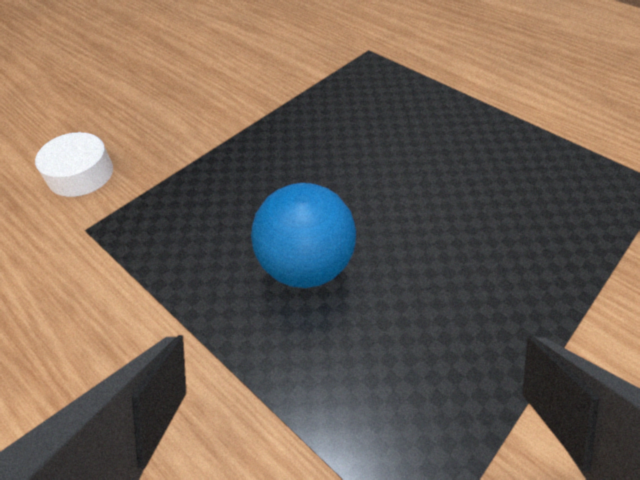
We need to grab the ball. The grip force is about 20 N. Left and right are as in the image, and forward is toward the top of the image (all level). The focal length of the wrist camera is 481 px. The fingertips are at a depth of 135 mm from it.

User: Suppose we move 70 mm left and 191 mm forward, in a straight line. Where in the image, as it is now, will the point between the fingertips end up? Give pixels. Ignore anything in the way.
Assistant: (205, 26)

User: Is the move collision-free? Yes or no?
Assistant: Yes
